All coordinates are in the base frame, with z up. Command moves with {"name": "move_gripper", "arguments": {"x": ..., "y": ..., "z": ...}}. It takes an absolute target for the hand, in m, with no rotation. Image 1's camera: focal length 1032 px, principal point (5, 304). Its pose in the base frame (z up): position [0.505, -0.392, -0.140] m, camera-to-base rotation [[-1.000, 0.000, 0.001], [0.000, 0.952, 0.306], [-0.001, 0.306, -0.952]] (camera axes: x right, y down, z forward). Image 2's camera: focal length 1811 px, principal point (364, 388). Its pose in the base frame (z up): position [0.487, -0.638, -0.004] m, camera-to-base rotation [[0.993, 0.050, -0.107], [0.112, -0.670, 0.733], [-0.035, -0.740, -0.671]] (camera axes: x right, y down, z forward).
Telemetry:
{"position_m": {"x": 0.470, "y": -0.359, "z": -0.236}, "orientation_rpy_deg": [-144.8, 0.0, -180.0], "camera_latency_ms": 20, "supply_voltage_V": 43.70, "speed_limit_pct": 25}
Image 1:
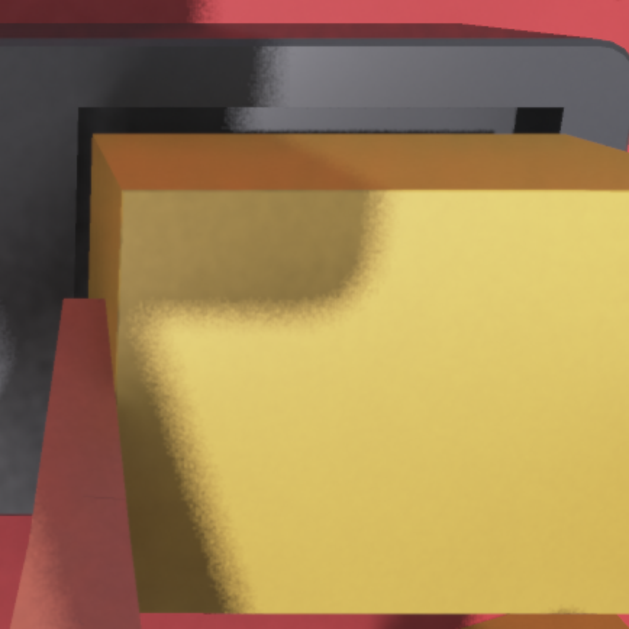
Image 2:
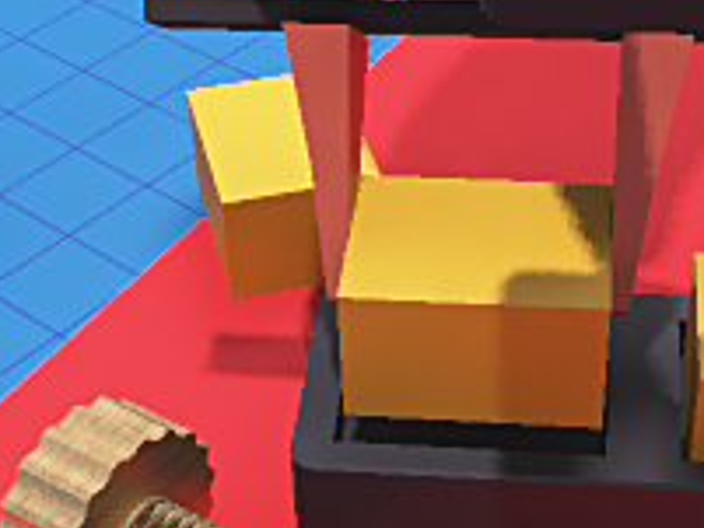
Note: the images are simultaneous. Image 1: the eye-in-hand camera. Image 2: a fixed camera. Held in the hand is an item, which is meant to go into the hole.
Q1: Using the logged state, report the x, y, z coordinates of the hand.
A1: {"x": 0.470, "y": -0.359, "z": -0.236}

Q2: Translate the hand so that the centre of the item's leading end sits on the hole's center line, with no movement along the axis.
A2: {"name": "move_gripper", "arguments": {"x": 0.469, "y": -0.359, "z": -0.236}}
